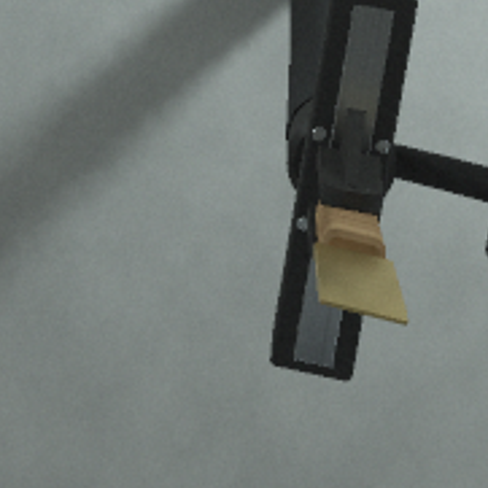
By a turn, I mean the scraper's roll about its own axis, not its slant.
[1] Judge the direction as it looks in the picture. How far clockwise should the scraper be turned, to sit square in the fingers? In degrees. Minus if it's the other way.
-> -3
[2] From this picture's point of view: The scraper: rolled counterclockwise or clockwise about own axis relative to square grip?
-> Clockwise
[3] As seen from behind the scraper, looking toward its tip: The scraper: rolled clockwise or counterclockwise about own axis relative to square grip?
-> Counterclockwise
